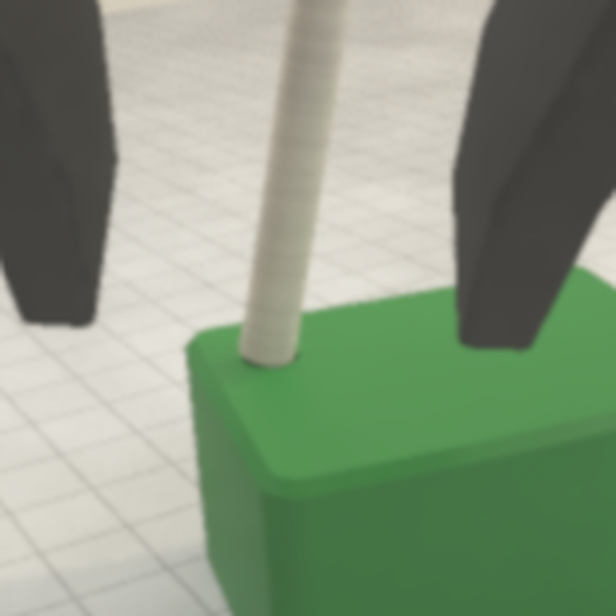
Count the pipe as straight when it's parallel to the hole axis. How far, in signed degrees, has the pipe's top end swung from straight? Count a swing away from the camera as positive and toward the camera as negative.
-5°

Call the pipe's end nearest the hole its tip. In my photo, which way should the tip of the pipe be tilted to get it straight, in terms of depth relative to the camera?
Toward the camera

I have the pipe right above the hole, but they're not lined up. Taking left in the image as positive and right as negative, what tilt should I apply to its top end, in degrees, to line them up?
12°

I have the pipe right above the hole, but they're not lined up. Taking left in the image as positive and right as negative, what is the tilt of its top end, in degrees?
-12°

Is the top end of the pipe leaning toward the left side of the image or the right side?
Right side
